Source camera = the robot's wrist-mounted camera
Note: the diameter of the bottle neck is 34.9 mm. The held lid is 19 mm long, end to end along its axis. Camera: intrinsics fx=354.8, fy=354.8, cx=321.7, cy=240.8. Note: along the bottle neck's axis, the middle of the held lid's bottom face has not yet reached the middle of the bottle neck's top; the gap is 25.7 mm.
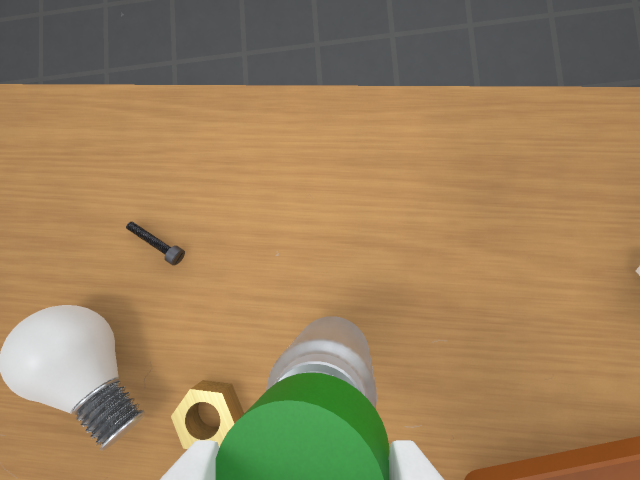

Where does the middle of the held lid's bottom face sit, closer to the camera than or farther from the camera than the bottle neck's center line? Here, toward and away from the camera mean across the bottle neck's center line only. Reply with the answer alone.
Closer
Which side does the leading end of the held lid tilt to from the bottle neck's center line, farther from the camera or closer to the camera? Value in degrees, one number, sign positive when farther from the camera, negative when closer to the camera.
-4
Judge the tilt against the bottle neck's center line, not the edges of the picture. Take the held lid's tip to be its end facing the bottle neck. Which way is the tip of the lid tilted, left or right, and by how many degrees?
Right, 6 degrees
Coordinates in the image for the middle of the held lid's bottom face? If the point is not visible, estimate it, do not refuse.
(316, 445)
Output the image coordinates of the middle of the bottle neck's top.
(315, 414)
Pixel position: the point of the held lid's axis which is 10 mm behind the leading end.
(306, 467)
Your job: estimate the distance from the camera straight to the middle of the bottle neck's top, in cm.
13.5 cm
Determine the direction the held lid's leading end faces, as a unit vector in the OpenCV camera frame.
[0.21, 0.04, 0.98]
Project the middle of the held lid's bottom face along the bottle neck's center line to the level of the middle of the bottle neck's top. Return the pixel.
(324, 409)
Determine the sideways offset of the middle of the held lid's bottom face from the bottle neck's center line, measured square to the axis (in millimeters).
3.5 mm
